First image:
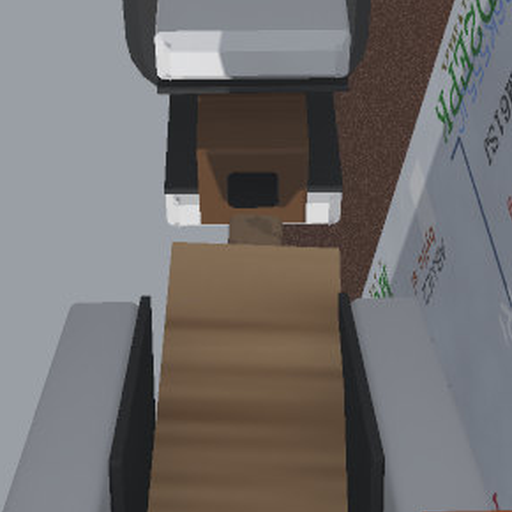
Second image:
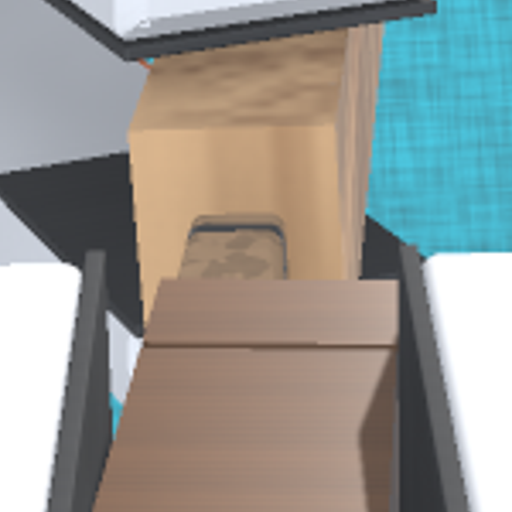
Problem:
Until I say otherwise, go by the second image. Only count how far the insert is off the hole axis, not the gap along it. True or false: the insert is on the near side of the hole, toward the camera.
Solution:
False

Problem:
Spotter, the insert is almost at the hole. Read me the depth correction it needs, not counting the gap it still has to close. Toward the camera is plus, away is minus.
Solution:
+1 mm

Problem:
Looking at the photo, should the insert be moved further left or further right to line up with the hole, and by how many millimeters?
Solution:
Further right, 3 mm

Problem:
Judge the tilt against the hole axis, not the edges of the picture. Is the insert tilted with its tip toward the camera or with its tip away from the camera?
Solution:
It's tilted 2° with its tip away from the camera.

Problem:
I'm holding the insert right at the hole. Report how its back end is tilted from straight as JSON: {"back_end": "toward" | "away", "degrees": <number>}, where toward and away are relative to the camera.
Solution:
{"back_end": "toward", "degrees": 2}

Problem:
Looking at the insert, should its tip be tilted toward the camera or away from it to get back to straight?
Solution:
toward
